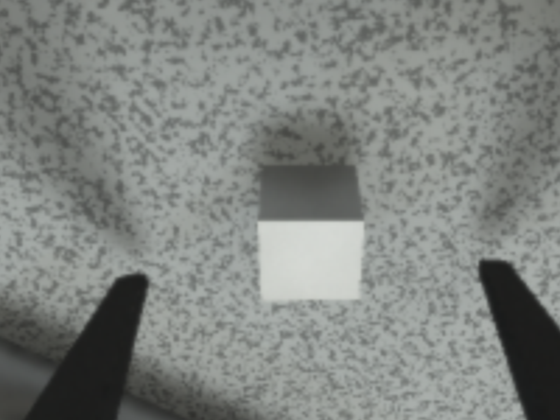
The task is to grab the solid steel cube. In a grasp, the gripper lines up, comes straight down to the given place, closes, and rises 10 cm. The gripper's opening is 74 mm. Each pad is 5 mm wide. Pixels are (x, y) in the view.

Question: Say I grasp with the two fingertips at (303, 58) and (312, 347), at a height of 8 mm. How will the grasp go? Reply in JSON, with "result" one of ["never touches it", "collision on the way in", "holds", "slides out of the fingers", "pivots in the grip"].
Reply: {"result": "holds"}
